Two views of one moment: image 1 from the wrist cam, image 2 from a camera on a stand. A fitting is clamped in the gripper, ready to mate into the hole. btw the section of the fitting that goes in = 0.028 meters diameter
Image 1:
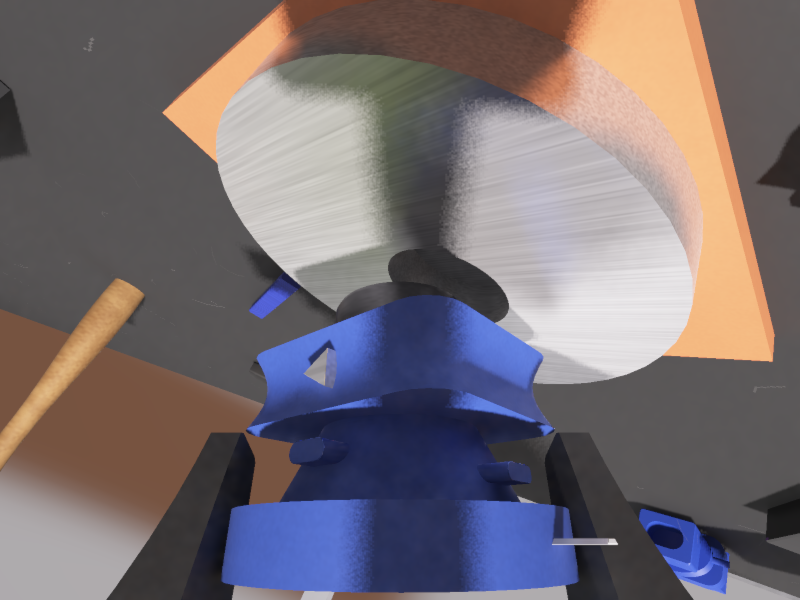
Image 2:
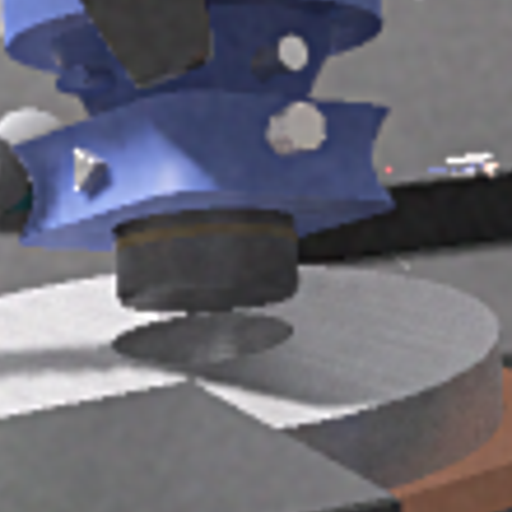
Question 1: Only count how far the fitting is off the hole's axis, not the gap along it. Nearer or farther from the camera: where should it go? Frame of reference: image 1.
nearer

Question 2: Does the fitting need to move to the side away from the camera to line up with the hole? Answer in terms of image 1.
No

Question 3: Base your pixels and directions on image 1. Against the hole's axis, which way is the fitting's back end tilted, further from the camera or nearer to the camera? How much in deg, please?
Nearer, 4.1 degrees

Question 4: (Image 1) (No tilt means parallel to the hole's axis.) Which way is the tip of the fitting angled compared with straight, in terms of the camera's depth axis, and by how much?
Away from the camera, 4.1°

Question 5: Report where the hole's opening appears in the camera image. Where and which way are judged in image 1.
(446, 290)

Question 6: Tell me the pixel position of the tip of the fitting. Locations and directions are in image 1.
(400, 311)

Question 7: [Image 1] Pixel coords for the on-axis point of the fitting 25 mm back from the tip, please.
(400, 425)

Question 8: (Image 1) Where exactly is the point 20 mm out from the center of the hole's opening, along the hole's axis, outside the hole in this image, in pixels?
(411, 369)

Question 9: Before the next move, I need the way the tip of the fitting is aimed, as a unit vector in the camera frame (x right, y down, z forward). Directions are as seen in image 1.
[0.00, -0.89, 0.46]

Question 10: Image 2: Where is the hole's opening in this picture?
(202, 337)

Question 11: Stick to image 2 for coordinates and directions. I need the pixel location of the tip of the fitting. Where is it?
(208, 299)

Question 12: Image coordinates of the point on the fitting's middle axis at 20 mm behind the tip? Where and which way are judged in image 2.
(201, 170)

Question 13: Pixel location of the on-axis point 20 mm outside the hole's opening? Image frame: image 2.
(191, 211)

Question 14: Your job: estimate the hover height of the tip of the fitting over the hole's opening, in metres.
0.0079 m

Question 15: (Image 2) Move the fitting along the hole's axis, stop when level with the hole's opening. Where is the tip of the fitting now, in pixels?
(212, 349)

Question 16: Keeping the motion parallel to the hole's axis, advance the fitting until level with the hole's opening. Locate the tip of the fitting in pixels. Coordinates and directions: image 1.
(413, 282)
